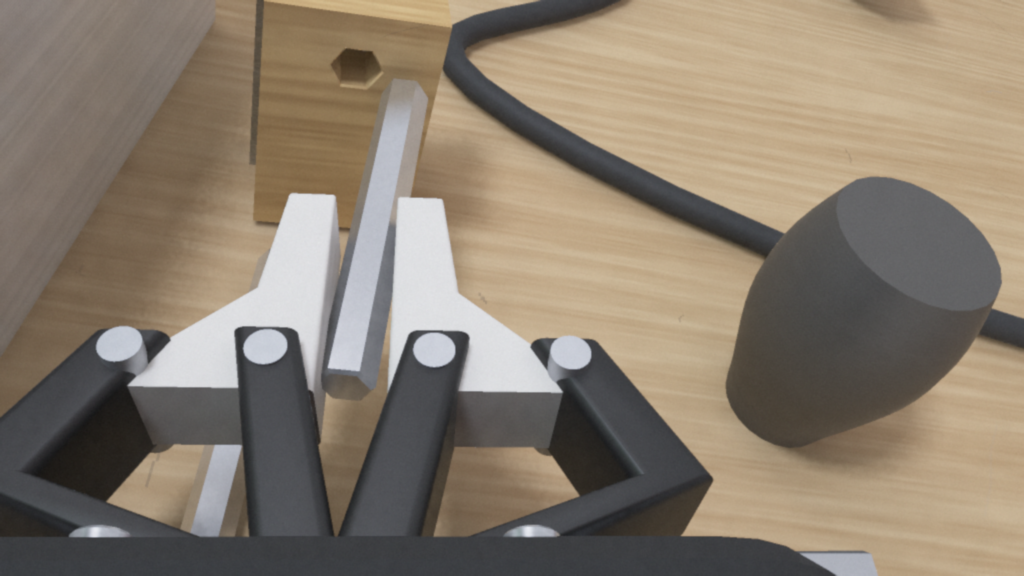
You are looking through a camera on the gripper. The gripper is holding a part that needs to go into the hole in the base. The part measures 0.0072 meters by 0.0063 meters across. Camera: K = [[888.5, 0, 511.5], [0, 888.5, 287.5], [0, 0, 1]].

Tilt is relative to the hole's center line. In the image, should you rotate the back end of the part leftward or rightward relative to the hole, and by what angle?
Rightward, 11°

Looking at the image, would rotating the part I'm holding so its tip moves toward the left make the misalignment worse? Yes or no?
No

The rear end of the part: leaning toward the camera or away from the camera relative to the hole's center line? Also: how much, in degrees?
Toward, 1°

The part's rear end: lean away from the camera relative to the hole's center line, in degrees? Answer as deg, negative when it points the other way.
-1

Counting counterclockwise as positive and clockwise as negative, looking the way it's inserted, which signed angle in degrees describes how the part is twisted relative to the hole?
9°

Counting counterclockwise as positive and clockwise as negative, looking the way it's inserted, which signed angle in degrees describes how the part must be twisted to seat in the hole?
-9°

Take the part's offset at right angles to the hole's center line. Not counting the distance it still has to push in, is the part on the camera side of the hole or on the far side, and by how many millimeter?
On the far side, 3.0 mm.
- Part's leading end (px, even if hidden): [405, 94]
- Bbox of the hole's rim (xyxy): [331, 49, 380, 87]
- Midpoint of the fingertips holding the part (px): [368, 229]
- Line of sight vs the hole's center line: 38°
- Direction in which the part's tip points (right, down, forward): [0.06, -0.77, 0.64]
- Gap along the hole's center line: 2.7 mm
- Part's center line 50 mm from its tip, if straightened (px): [428, 360]
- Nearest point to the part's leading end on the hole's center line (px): [356, 80]
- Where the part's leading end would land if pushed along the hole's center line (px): [404, 83]
